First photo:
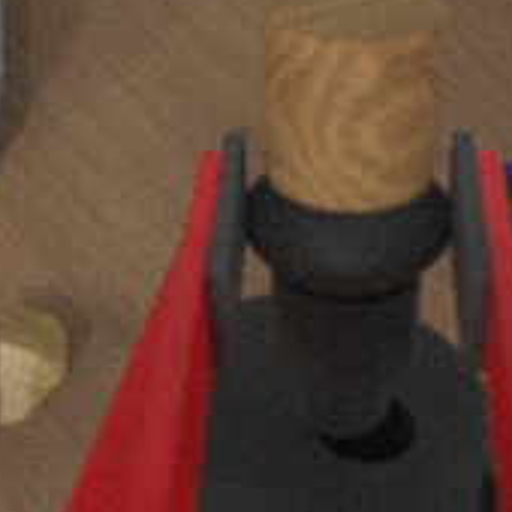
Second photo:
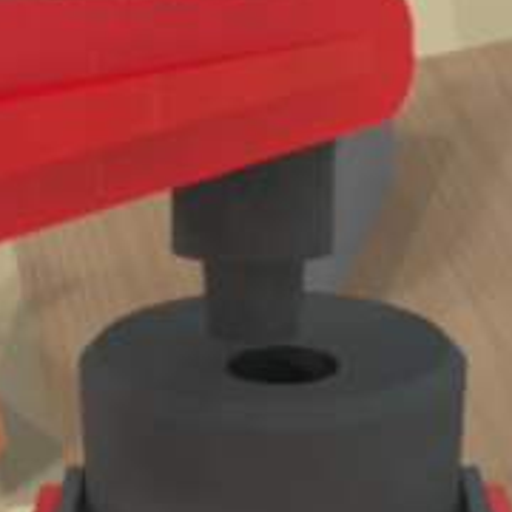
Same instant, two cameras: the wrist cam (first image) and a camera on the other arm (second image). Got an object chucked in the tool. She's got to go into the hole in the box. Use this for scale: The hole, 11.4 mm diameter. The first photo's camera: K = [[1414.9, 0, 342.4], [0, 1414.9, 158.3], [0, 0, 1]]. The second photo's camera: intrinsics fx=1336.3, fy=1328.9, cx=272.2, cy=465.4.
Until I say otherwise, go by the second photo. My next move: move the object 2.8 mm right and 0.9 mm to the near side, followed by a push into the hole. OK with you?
Not yet. Tilt the object's rear end 6 degrees to the near side, pivoting on its tip. Then make that move, and guide it straight in.
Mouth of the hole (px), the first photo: [364, 425]
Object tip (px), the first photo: [341, 409]
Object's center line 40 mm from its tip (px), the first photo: [352, 85]
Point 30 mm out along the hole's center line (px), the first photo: [391, 209]
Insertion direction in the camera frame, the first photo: [-0.08, 0.84, 0.53]
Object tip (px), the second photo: [253, 332]
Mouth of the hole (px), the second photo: [281, 364]
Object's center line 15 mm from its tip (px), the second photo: [253, 181]
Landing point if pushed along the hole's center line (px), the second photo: [253, 361]
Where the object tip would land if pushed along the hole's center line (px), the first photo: [339, 429]

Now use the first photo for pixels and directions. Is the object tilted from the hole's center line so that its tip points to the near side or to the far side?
Near side
